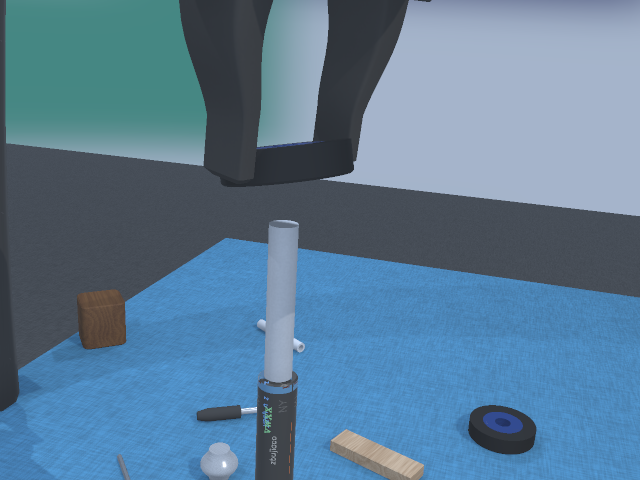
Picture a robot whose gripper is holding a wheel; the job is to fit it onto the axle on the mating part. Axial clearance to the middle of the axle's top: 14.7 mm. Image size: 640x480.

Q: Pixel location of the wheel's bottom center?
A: (287,178)

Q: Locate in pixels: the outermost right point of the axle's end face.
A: (298,224)

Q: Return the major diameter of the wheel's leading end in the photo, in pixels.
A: 134 px

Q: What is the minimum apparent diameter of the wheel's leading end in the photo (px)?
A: 10 px

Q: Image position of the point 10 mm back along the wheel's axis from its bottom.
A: (284,147)

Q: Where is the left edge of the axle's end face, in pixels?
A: (268,223)

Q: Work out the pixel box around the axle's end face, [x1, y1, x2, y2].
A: [268, 219, 298, 228]

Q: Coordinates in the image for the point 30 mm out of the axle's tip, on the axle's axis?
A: (287,133)

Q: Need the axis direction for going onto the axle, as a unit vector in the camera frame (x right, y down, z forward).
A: [-0.05, 0.95, 0.29]

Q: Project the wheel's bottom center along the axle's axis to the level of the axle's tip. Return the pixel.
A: (286,221)

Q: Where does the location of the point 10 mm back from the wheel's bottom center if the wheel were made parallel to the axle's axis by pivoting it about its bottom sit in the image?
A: (289,148)

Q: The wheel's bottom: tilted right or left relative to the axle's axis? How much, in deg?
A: right, 9°

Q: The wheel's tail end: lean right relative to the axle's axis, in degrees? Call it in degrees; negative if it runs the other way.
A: -9

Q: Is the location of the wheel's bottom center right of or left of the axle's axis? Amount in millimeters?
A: right, 0.8 mm

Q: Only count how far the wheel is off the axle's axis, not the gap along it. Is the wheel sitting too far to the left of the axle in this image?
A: No

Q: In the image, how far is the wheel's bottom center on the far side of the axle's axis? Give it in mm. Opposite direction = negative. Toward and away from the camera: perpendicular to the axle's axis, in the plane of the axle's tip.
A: 3.8

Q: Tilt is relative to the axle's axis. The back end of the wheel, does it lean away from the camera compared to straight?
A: Yes

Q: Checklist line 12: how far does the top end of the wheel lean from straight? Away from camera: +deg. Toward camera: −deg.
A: 8°
